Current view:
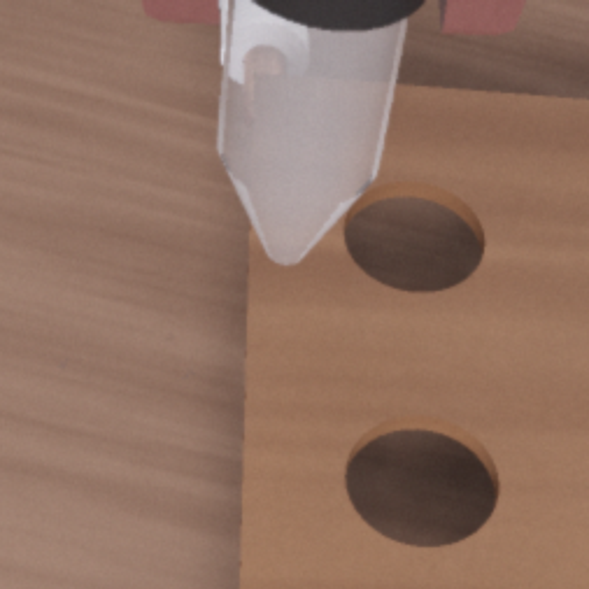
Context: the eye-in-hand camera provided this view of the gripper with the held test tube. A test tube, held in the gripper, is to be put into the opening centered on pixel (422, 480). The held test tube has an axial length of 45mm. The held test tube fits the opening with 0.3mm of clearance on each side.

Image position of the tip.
(284, 250)
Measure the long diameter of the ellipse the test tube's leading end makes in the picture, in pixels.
38
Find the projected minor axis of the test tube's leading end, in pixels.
28
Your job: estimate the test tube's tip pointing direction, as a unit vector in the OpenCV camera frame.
[-0.19, 0.50, 0.84]
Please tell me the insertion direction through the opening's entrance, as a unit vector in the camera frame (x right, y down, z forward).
[-0.14, 0.45, 0.88]
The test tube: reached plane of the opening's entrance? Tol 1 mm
no
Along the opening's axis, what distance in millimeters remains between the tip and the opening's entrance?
10 mm
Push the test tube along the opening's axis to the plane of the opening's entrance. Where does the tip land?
(280, 316)
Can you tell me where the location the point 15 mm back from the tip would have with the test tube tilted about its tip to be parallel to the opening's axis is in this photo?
(292, 136)
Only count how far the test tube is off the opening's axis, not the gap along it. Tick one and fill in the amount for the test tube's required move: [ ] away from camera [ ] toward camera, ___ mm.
Toward camera, 17 mm
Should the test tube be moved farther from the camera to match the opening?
No
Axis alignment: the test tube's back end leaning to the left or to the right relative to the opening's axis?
right
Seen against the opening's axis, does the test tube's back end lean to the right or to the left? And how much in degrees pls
3 deg right
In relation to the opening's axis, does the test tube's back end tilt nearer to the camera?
no
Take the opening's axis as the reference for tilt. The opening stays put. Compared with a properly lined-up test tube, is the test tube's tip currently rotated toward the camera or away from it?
The tip is rotated 4° toward the camera.
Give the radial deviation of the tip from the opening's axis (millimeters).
23
